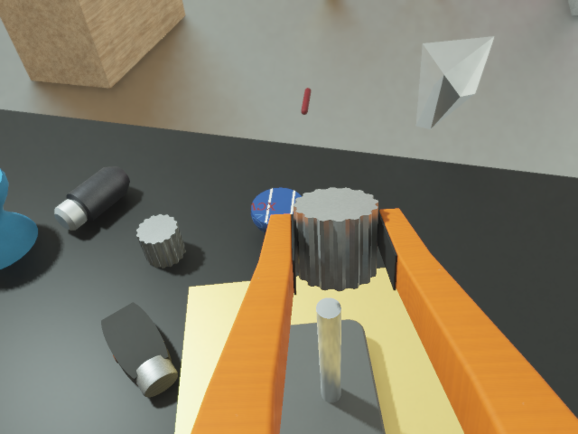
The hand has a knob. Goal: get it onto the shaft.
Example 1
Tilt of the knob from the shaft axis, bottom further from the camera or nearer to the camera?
Nearer

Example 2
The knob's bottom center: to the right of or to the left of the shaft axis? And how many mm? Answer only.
2.6 mm right

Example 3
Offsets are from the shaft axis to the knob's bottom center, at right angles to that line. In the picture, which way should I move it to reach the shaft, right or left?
left

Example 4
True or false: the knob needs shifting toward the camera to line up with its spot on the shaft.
True

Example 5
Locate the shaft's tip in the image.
(328, 307)

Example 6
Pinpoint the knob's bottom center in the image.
(336, 269)

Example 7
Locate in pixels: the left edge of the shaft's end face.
(316, 308)

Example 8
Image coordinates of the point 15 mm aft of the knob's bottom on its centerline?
(335, 223)

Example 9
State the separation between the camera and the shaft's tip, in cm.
15.6 cm

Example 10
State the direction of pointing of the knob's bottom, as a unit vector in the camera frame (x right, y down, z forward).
[0.05, 0.91, 0.42]

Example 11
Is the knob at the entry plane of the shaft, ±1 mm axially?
No

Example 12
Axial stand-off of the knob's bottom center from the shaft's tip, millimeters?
13.7 mm

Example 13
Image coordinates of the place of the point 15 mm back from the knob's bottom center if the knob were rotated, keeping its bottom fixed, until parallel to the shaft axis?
(336, 234)

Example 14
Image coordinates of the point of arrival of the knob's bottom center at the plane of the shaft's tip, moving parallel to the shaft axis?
(336, 296)
